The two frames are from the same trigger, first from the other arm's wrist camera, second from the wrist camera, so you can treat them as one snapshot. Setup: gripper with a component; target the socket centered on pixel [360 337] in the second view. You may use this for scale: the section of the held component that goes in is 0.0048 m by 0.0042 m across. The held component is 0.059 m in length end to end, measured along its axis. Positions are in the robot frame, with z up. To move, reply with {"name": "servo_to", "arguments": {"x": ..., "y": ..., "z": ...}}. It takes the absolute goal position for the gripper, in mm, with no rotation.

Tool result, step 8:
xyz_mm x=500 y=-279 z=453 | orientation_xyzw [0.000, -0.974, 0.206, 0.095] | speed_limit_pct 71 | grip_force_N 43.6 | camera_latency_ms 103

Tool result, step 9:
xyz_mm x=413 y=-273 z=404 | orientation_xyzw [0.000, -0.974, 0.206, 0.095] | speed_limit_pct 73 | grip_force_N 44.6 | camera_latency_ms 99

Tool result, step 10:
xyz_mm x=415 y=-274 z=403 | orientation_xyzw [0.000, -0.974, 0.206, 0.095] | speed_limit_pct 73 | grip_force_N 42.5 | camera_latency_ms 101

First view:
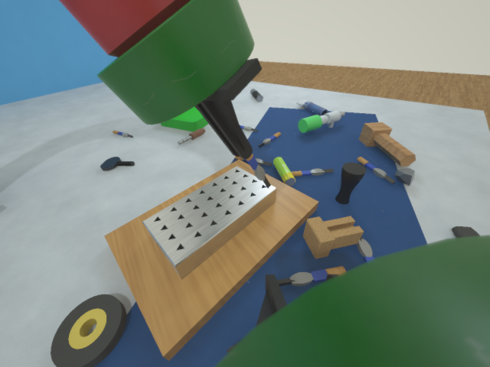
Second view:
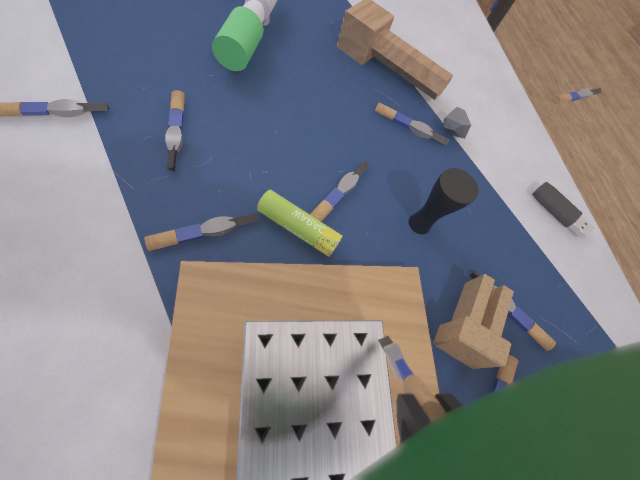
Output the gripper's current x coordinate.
415 mm
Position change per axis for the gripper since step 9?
x=2 y=-1 z=-1
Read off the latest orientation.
[0.000, -0.974, 0.206, 0.095]
